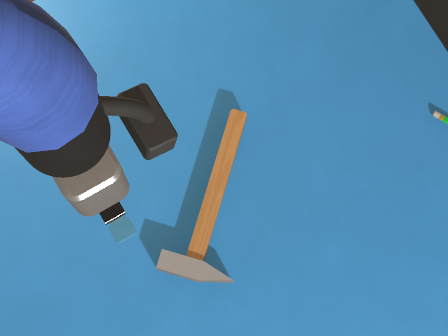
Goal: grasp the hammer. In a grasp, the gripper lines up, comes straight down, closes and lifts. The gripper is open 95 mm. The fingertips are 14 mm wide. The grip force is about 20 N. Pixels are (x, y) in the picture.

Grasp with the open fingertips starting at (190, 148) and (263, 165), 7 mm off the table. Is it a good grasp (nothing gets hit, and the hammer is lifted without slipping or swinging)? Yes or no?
No
